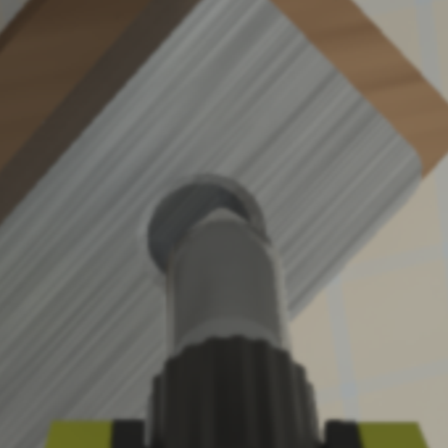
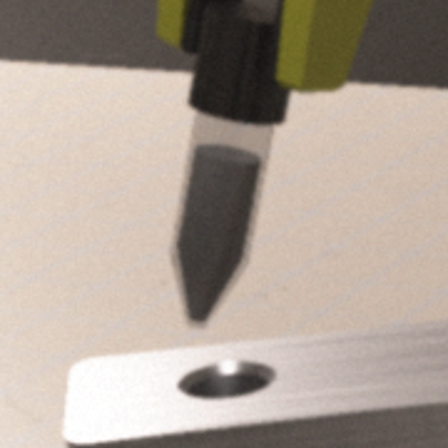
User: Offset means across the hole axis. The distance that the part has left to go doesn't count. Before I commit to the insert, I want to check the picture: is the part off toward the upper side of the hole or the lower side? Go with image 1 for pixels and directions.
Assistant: It's off toward the upper side in the picture.
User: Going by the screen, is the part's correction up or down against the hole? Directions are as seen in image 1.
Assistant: The correction is down on the screen.
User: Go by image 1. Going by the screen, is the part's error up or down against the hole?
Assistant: The error is up on the screen.
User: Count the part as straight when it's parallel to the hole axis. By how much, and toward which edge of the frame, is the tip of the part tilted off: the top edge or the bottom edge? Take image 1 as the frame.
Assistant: 14° toward the top edge
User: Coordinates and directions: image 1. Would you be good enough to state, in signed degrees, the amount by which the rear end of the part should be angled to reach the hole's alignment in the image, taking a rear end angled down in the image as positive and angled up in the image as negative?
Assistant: -14°
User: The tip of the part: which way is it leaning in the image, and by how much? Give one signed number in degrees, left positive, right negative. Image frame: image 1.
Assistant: -9°
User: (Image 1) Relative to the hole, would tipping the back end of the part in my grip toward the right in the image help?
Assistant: Yes
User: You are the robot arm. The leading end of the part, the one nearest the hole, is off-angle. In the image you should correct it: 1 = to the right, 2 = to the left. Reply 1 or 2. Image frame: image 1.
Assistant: 2
